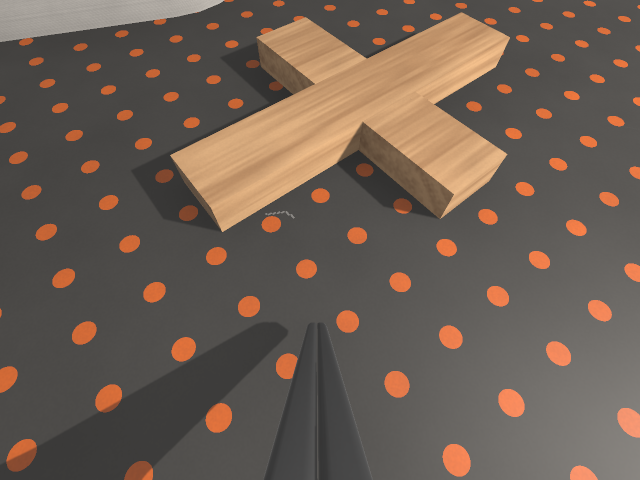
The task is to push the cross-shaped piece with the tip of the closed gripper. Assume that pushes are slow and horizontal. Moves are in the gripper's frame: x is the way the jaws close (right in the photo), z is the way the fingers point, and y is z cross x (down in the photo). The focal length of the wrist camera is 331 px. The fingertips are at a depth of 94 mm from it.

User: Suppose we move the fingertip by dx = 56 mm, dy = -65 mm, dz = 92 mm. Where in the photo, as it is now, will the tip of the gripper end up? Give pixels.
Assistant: [437, 80]

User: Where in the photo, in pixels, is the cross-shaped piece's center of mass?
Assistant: [362, 103]

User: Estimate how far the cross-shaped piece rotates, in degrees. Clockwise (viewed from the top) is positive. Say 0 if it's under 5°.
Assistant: -38

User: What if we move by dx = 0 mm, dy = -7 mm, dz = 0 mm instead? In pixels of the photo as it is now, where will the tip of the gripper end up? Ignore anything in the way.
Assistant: [316, 306]

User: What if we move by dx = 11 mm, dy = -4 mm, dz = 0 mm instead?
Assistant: [354, 316]
